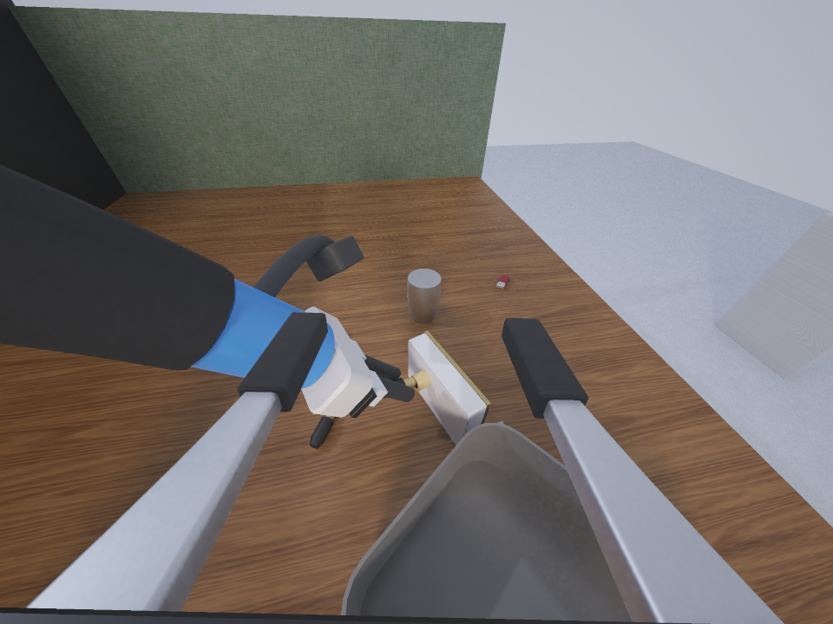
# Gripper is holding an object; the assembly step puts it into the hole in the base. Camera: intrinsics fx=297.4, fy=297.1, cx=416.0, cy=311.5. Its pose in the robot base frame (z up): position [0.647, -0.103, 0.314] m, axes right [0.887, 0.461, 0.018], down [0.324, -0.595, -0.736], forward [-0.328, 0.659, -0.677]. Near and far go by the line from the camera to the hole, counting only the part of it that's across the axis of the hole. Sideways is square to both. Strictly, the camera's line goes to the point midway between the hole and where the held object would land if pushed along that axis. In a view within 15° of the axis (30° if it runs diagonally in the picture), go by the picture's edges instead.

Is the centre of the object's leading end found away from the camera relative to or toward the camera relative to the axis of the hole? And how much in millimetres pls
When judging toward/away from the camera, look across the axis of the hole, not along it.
Unclear from this view: probably between 14.0 mm toward and 1.0 mm away. A closer look or another angle would help.

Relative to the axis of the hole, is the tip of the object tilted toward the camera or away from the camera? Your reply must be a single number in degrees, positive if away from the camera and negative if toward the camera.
9.4

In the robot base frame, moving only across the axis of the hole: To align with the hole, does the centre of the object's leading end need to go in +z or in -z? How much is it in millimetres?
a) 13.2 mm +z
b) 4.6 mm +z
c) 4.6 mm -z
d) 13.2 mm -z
c

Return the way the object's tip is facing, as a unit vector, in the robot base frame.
[0.56, 0.80, -0.22]

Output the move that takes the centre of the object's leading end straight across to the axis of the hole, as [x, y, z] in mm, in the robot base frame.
[-0.1, 0.0, -4.6]

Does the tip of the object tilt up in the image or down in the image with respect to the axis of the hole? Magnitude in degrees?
Down, 9.7°

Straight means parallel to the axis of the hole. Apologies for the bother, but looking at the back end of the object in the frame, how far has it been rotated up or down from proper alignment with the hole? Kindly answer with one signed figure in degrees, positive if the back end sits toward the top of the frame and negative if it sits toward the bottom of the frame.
+9.7°
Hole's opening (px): [414, 383]
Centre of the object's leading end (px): [414, 381]
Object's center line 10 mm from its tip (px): [405, 384]
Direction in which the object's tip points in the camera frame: [0.86, -0.13, 0.49]
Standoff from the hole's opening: 0.9 mm
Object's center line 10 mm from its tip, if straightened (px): [405, 385]
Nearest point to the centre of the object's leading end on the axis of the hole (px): [414, 384]
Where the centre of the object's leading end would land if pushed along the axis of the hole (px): [415, 381]
